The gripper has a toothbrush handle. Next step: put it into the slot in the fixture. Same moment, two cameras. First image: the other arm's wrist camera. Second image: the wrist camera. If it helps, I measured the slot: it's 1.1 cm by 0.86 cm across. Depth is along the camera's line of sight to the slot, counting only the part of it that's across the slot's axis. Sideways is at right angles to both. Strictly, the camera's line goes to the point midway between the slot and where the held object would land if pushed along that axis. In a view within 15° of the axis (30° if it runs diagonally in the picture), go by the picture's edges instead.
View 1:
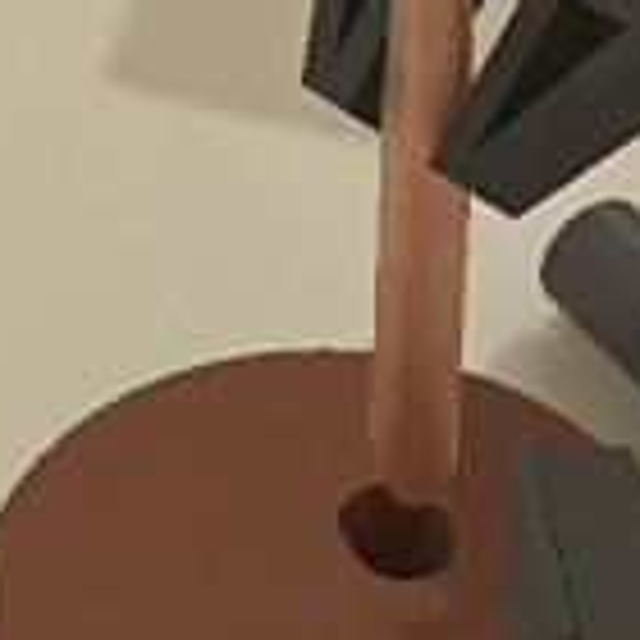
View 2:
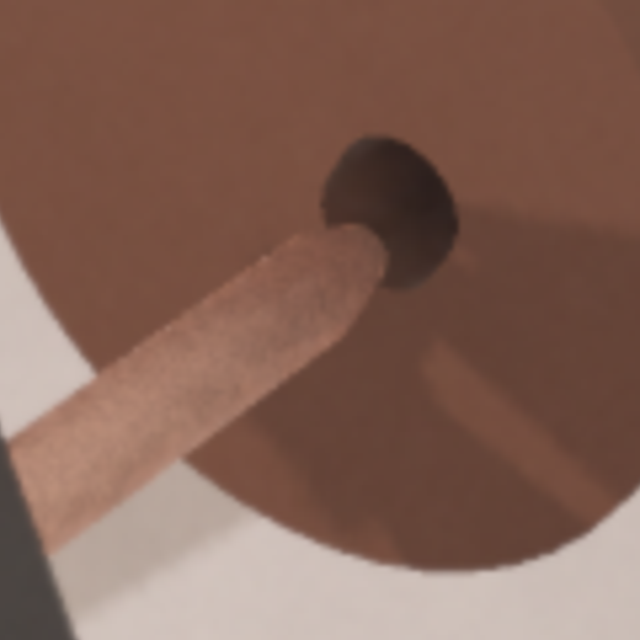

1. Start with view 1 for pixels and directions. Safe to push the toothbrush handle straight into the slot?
Yes. It's lined up and straight, so guide it straight in.
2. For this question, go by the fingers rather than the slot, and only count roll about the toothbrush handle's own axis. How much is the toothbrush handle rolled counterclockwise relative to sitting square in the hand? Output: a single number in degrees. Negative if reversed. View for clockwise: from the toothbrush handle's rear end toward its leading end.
-22.6
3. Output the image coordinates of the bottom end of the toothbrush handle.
(411, 487)
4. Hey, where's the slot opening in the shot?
(397, 531)
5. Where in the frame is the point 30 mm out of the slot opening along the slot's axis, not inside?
(410, 236)
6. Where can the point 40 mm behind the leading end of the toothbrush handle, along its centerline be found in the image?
(429, 72)
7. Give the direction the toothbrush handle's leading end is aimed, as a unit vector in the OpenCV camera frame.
[0.01, 0.84, 0.54]
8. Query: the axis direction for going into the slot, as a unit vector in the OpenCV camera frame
[0.00, 0.84, 0.54]
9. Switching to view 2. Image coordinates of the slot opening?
(388, 213)
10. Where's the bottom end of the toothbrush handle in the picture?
(357, 258)
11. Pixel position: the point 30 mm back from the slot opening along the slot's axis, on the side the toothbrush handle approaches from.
(49, 460)
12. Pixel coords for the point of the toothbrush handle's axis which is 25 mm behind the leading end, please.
(71, 467)
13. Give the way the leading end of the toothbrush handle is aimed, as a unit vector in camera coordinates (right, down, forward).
[0.69, -0.36, 0.63]
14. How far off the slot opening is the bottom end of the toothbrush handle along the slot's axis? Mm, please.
4.3 mm
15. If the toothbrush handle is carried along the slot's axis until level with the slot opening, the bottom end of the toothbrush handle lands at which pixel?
(401, 225)
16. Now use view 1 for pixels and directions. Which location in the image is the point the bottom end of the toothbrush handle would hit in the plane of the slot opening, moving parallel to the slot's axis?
(409, 526)
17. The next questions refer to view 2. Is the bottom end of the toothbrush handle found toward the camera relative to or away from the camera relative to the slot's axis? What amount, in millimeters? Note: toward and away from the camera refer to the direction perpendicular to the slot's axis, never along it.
Toward, 0.3 mm
